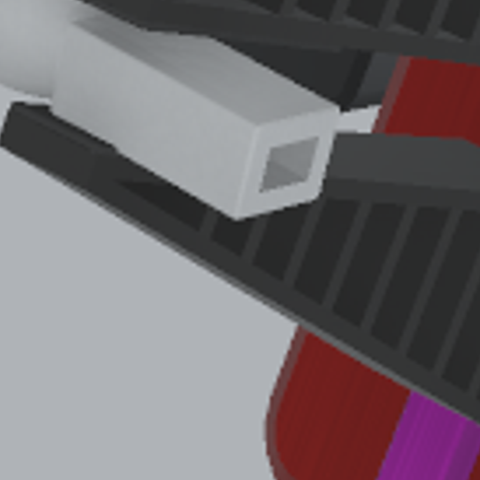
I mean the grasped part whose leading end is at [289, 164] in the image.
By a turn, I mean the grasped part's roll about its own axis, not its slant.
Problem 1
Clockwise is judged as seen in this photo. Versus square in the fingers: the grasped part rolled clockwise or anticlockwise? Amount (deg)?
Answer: anticlockwise, 14°
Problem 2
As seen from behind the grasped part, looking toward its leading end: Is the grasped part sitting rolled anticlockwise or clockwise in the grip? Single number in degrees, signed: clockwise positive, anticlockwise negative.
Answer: 14
